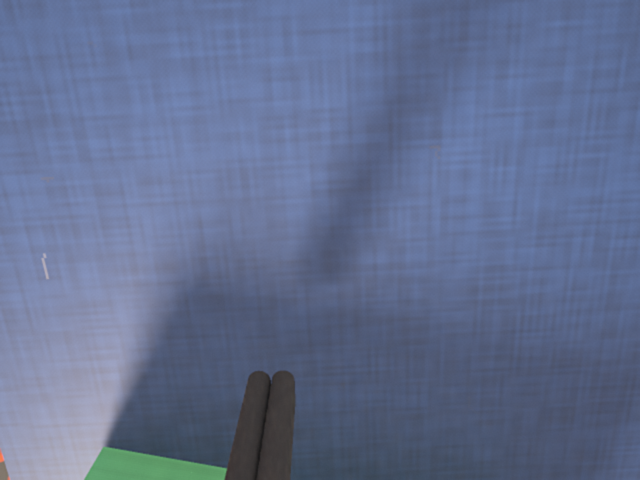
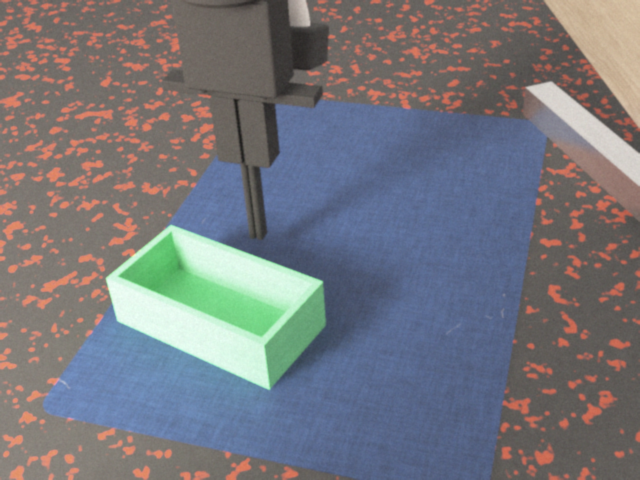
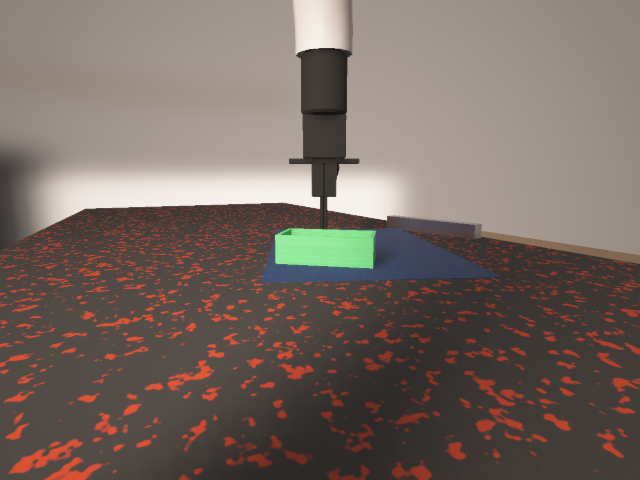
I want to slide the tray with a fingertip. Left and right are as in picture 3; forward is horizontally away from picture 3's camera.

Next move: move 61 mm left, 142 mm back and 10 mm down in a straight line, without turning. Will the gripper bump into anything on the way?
Yes
